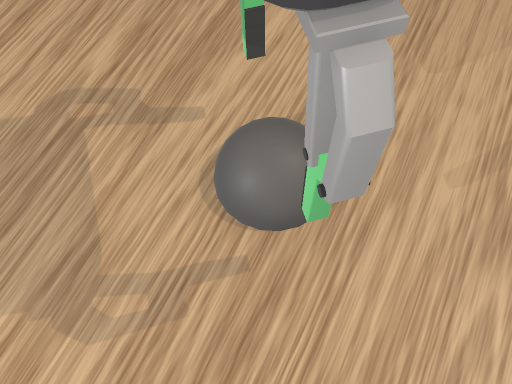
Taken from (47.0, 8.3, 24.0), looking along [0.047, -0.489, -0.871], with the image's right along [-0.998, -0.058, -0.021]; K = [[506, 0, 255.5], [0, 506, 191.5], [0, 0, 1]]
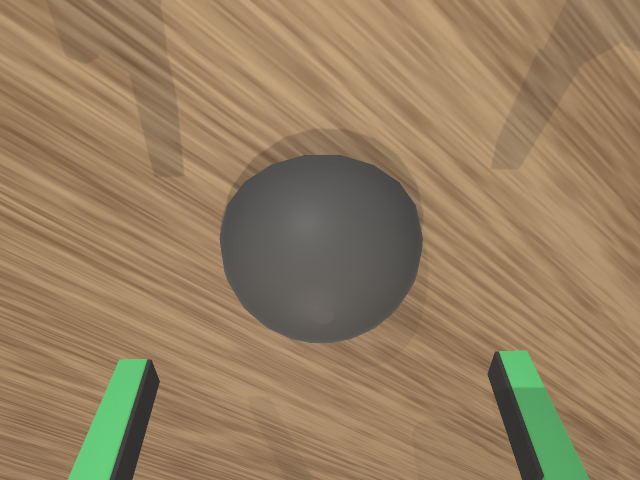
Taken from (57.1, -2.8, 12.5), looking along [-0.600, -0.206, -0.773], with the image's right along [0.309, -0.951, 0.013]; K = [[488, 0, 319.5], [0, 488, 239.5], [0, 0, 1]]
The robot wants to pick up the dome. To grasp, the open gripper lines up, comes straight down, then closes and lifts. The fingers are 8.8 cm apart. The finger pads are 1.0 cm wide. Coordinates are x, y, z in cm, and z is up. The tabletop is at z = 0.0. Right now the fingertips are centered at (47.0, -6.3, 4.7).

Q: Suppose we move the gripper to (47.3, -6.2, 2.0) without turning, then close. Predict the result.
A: It slips out of the fingers as they lift.

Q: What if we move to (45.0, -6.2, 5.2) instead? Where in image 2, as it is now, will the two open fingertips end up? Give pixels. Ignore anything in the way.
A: (141, 425) and (456, 418)

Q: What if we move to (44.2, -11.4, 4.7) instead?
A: (310, 449) and (586, 443)

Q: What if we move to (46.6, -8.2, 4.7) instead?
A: (223, 390) and (542, 383)

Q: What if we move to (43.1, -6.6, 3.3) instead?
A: (163, 403) and (426, 397)

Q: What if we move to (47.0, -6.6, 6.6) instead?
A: (149, 438) and (523, 430)

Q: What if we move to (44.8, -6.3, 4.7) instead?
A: (147, 414) and (451, 407)
